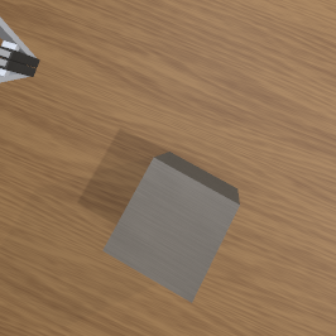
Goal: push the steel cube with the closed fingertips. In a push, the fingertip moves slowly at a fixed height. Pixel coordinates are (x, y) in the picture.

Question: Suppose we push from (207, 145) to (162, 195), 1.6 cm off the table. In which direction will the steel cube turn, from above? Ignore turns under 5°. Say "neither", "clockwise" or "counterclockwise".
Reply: counterclockwise
